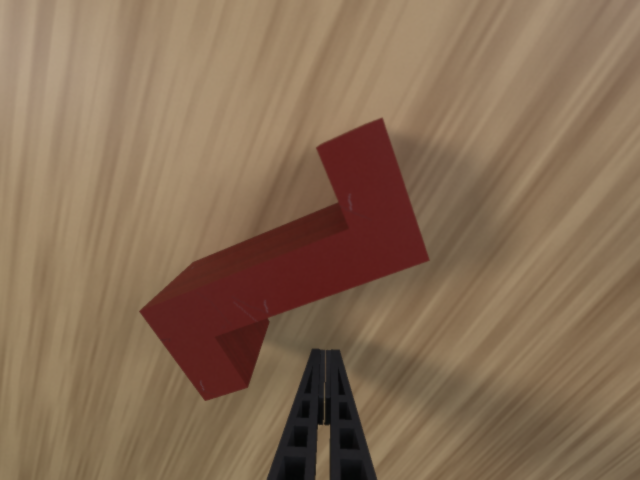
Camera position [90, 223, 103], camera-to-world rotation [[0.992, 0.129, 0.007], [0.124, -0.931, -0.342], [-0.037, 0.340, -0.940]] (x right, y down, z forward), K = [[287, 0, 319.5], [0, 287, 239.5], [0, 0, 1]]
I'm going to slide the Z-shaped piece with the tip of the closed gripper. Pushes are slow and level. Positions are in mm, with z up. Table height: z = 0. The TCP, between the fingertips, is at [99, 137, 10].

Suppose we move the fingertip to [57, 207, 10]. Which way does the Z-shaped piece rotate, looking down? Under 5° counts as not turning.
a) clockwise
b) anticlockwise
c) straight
a
